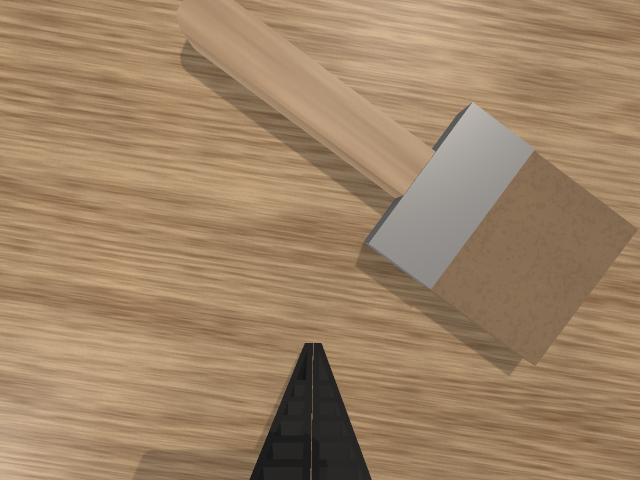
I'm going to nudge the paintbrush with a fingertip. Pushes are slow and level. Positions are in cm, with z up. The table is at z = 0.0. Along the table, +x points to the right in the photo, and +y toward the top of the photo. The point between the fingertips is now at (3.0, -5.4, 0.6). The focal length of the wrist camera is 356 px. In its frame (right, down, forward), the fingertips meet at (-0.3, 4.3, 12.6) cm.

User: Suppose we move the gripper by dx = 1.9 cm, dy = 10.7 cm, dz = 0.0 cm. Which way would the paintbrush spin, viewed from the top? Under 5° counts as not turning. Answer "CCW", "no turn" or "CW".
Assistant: CW
